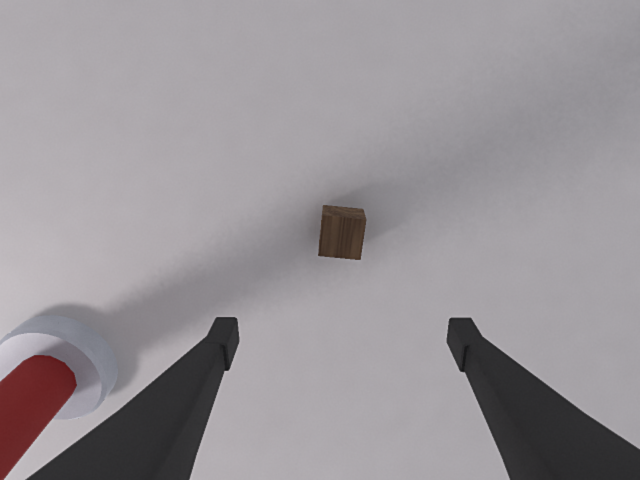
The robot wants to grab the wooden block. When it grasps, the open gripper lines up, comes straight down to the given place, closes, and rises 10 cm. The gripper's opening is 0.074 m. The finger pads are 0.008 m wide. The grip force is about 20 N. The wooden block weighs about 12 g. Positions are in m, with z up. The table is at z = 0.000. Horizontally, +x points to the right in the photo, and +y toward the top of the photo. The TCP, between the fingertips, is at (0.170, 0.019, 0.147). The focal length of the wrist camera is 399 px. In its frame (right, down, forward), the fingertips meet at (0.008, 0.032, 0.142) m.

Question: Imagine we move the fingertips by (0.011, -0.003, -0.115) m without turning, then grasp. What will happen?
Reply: The fingers miss it, and close on air.
